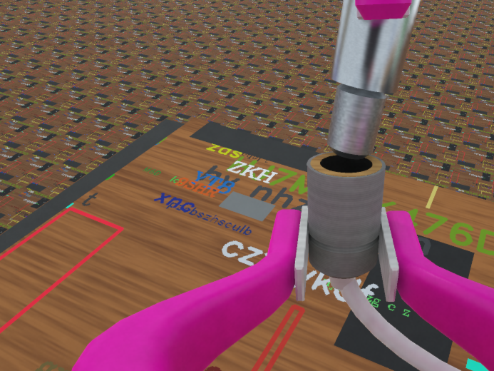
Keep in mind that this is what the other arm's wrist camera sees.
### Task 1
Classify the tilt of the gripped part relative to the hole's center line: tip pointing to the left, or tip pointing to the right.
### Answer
Left

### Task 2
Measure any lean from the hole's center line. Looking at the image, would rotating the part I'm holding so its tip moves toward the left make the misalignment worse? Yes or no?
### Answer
Yes

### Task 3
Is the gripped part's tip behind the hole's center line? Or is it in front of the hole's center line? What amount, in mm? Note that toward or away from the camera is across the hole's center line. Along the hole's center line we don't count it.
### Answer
4.2 mm behind

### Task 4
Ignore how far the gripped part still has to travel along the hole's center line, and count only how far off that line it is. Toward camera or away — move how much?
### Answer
4.2 mm toward the camera.

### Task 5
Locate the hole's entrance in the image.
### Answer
(346, 163)

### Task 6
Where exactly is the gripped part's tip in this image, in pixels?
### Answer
(348, 153)

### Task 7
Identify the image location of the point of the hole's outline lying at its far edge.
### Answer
(346, 154)

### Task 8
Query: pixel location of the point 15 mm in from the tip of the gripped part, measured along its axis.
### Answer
(364, 78)

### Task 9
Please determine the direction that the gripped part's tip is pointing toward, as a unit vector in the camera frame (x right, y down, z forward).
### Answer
[-0.19, 0.86, 0.48]

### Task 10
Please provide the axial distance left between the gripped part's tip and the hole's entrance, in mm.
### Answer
0.7

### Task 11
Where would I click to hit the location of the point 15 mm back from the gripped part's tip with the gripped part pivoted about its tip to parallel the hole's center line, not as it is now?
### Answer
(351, 77)
